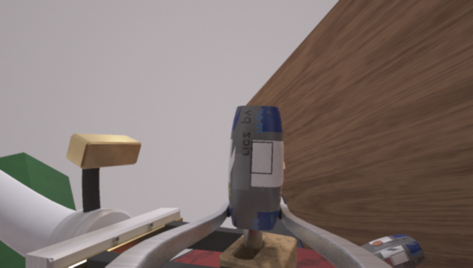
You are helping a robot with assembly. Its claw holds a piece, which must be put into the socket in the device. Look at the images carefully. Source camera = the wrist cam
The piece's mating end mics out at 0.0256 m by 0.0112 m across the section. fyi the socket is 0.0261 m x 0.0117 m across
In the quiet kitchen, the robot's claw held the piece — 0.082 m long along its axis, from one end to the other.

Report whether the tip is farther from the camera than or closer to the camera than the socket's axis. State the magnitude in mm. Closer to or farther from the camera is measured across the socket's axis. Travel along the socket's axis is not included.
5.4 mm farther

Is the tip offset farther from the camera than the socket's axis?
yes

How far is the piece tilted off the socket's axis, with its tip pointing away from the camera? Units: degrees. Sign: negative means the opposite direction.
0.9

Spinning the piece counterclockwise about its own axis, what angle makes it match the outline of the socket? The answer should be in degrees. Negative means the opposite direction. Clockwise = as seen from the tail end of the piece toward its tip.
-20.4

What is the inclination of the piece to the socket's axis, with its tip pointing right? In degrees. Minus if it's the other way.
-2.1

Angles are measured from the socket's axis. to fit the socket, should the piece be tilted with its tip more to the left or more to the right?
right

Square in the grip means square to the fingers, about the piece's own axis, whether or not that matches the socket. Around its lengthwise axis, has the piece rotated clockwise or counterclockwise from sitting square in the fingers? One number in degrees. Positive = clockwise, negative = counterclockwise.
-0.7
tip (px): (252, 239)
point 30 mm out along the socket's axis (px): (249, 198)
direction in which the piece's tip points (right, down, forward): [-0.04, 1.00, -0.03]
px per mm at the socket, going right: 1.7
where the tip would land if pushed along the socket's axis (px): (252, 244)
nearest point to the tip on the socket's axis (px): (249, 243)
